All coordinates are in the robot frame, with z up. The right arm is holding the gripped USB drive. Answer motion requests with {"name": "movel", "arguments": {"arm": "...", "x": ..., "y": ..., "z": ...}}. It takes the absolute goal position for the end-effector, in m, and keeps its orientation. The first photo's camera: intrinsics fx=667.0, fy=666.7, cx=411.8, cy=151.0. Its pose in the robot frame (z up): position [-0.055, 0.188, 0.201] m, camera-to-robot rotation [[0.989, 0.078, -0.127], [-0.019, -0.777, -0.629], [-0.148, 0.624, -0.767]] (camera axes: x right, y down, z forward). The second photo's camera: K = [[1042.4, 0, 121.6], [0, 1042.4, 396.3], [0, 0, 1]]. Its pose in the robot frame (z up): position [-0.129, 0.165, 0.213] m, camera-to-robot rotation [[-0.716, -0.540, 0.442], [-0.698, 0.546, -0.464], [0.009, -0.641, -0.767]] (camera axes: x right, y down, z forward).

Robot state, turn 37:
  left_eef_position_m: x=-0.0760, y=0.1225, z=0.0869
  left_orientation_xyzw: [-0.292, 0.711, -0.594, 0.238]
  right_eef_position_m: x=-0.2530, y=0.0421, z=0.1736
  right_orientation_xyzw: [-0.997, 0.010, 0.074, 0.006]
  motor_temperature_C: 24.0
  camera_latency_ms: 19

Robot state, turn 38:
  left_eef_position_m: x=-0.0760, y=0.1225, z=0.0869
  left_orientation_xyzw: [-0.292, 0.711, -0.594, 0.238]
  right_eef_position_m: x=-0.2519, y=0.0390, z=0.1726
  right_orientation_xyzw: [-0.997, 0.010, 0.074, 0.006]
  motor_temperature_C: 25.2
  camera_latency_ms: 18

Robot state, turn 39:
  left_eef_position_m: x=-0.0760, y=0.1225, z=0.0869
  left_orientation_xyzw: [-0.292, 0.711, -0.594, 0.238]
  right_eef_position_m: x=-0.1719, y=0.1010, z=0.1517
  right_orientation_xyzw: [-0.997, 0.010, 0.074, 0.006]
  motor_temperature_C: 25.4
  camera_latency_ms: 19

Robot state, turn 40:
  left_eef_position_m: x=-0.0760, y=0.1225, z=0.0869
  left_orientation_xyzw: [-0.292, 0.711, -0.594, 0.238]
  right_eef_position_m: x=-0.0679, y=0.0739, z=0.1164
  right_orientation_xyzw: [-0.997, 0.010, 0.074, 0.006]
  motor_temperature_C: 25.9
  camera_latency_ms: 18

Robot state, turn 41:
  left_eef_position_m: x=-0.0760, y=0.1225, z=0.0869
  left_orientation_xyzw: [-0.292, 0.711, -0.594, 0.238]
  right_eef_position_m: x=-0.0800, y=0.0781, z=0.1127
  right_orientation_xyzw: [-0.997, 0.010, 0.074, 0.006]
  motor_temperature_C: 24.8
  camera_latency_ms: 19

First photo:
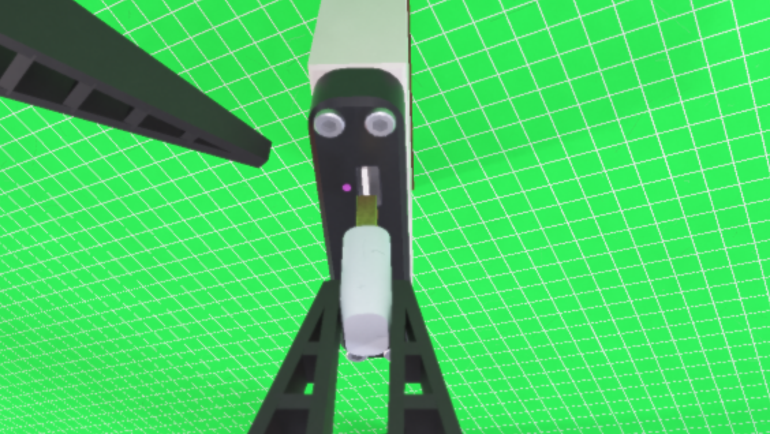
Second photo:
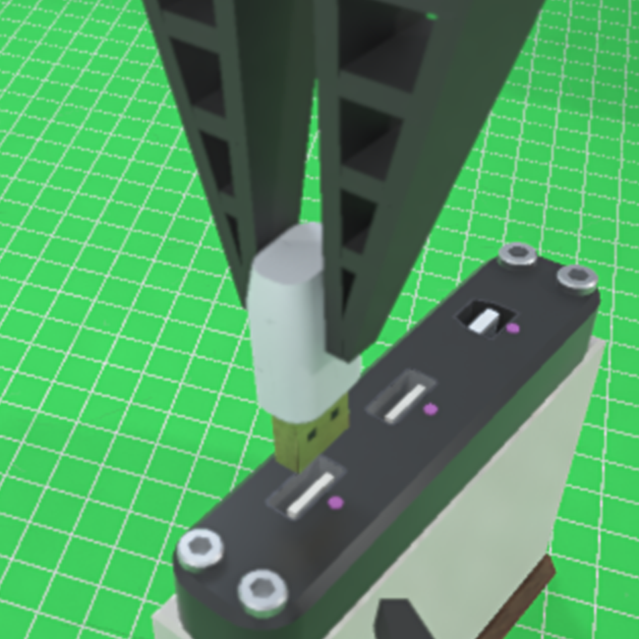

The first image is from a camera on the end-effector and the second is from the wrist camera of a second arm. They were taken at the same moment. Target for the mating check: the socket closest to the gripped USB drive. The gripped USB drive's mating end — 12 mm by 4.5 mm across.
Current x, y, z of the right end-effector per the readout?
x=-0.0800, y=0.0781, z=0.1127

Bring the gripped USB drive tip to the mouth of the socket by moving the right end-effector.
{"name": "movel", "arguments": {"arm": "right", "x": -0.0813, "y": 0.0793, "z": 0.1043}}
